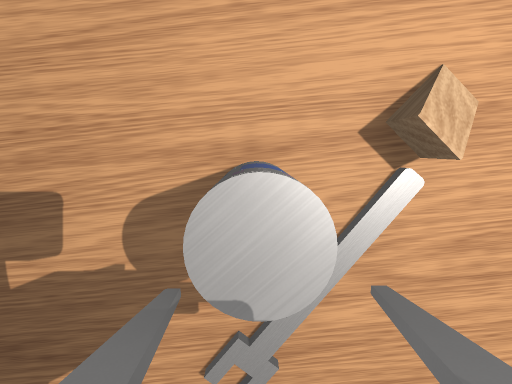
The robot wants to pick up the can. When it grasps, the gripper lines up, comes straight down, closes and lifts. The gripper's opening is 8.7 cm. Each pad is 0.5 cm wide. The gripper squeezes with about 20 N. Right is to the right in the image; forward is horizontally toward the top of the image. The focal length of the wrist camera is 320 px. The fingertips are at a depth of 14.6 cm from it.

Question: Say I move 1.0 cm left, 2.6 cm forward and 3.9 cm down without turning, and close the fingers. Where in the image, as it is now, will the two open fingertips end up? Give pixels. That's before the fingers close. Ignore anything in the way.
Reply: (176, 218) and (330, 216)

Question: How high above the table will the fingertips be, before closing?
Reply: 7.6 cm

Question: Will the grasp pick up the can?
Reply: Yes

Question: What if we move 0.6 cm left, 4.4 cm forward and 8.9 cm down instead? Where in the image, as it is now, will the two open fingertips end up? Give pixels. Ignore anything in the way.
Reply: (197, 178) and (319, 177)

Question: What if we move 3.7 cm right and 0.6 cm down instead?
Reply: (261, 286) and (443, 283)
